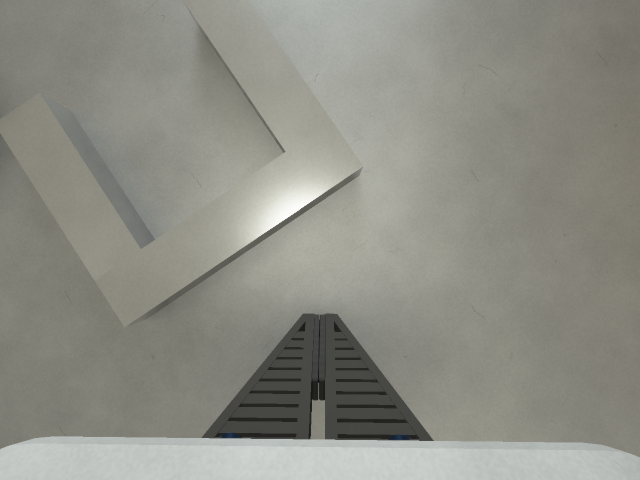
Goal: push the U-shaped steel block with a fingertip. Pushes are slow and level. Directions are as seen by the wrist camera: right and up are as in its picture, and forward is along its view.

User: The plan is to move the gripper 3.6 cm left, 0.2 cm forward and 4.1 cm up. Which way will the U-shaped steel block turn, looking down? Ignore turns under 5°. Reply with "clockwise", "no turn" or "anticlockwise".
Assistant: no turn

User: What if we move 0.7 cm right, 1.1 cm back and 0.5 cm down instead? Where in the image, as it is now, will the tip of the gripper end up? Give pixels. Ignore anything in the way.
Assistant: (342, 346)

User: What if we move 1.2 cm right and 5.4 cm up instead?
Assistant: (351, 177)

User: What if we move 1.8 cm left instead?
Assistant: (270, 323)

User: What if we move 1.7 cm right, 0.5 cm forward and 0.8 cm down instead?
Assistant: (364, 340)
